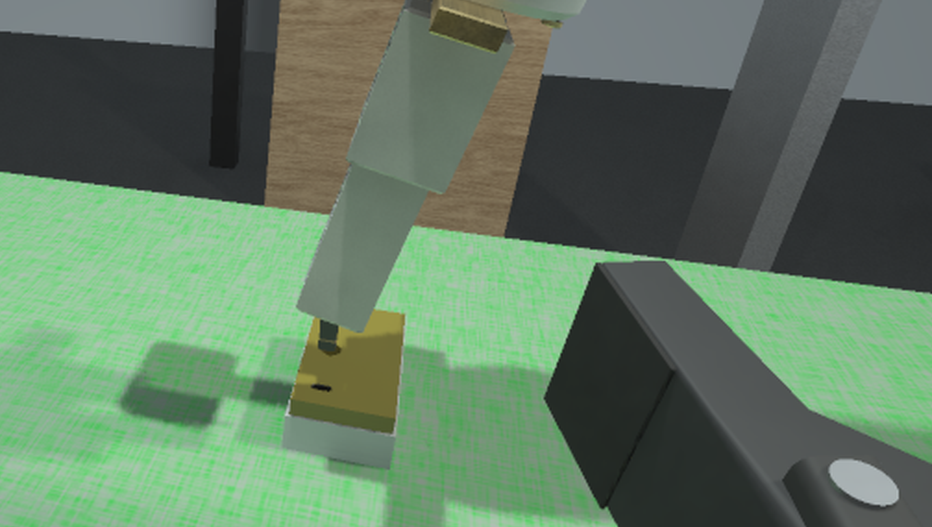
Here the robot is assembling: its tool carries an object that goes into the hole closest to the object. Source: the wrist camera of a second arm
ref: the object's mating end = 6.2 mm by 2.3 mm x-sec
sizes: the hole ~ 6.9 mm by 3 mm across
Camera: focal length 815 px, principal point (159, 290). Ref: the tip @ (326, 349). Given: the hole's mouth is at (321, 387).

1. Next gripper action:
It's lined up and straight, so slide it straight in.
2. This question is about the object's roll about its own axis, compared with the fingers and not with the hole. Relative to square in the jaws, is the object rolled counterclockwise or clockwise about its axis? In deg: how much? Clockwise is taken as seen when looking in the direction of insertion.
Unclear from this view: somewhere between 37 degrees clockwise and 7 degrees counterclockwise. I'd look again from closer, or from another side.
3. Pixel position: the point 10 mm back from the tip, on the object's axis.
(329, 324)
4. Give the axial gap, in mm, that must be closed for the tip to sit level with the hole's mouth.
16 mm
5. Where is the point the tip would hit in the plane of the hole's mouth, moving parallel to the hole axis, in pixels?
(321, 387)
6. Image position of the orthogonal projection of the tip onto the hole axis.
(326, 349)
